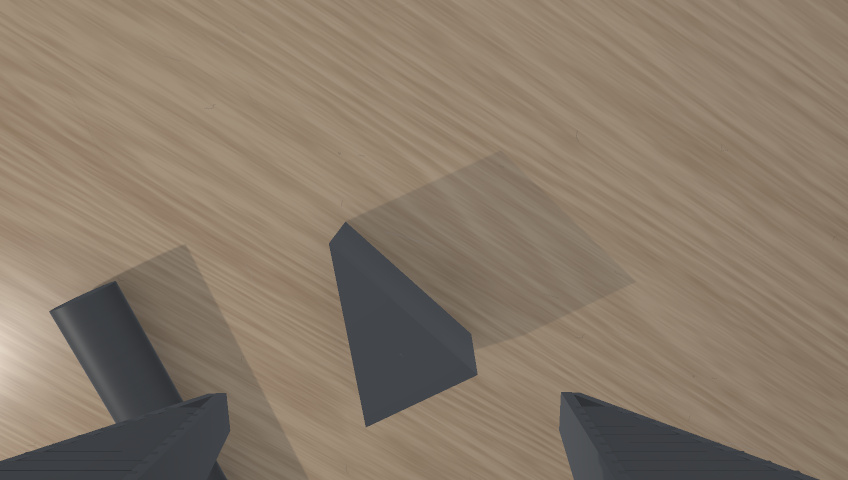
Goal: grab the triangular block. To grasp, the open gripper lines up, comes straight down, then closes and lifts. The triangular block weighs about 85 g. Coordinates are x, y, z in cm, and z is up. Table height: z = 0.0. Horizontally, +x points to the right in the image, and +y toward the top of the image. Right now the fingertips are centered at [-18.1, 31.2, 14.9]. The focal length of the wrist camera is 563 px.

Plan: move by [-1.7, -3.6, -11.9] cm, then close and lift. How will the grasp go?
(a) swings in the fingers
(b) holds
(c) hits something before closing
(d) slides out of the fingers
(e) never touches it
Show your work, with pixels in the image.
Open fingertips: [290, 343] and [458, 342]
Their height above the table: 3.0 cm
Way in: a finger hits the triangular block at [459, 358].
Answer: c

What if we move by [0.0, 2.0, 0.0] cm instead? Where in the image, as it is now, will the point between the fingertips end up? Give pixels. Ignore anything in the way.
[391, 328]

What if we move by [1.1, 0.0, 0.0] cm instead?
[440, 412]

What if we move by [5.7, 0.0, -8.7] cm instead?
[560, 289]

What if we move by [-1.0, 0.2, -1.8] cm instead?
[359, 367]
